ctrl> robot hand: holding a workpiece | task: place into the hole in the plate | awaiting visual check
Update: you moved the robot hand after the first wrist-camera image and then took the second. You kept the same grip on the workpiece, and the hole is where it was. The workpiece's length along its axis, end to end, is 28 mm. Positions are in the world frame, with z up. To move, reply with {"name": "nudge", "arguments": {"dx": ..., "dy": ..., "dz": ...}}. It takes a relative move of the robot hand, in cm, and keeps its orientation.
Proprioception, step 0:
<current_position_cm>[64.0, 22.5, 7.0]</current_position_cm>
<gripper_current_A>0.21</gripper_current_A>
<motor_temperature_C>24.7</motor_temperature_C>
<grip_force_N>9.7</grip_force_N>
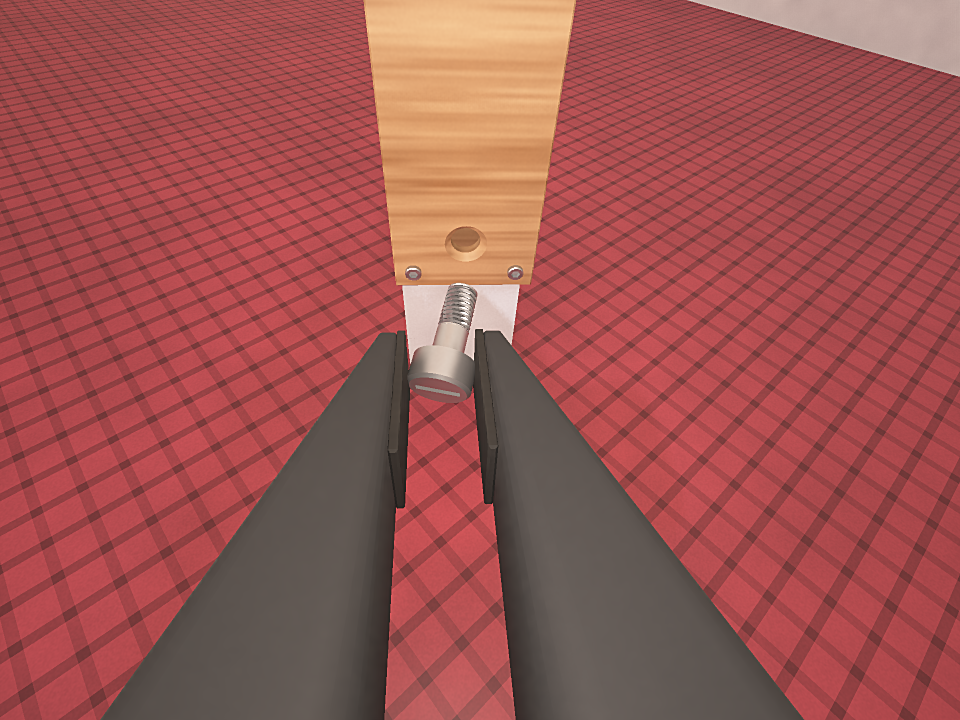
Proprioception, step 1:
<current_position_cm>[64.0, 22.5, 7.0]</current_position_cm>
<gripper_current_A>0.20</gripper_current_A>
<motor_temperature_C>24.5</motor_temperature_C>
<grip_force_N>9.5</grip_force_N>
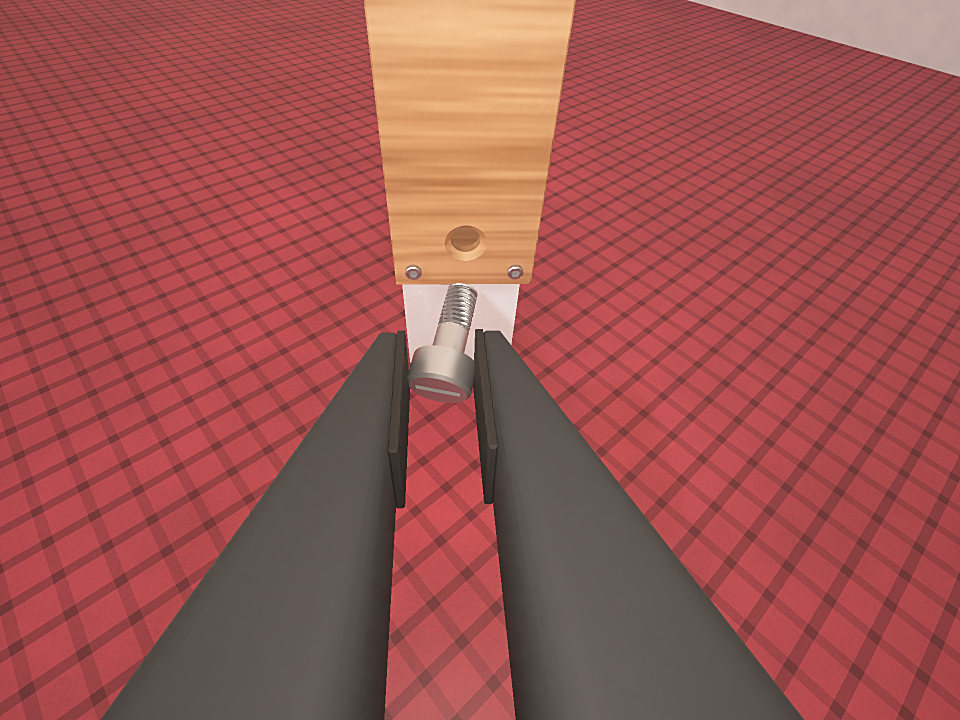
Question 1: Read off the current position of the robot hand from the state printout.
[64.0, 22.5, 7.0]
